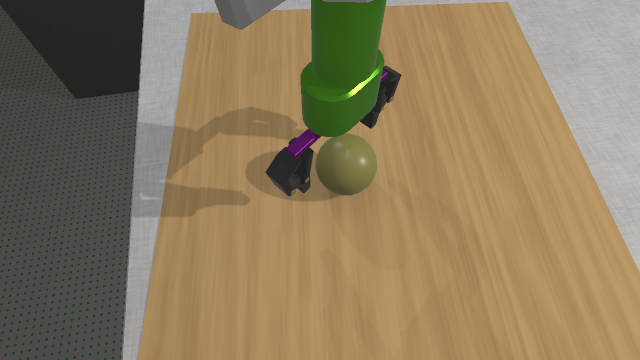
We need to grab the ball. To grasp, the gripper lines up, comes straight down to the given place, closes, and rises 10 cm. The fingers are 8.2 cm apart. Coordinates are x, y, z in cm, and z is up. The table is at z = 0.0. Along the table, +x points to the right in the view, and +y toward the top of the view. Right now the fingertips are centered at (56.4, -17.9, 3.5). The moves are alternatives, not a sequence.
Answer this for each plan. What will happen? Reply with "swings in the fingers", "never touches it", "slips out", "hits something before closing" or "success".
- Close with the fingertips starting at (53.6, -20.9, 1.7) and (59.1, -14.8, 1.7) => success
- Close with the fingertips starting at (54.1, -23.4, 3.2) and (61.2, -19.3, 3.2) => slips out
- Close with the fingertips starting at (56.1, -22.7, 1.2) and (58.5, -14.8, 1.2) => success
